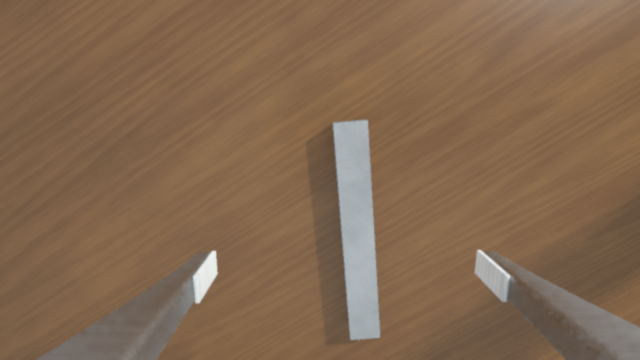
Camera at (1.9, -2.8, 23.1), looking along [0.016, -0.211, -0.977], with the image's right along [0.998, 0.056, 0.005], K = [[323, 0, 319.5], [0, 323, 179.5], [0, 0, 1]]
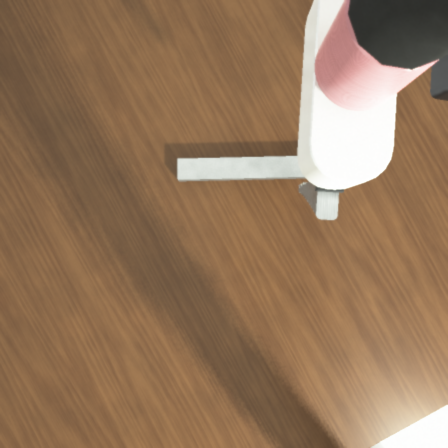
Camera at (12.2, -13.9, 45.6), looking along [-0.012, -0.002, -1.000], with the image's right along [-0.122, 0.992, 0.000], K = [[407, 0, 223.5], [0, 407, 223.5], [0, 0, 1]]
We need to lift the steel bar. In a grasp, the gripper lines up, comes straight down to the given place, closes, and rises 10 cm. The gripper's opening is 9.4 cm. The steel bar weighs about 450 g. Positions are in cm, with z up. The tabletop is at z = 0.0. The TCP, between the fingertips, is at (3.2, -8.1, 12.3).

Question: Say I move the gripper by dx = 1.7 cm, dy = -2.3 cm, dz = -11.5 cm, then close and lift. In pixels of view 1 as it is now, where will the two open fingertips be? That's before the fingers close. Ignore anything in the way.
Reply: (289, 219) and (417, 218)

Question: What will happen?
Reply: It's held firmly, and lifts cleanly.
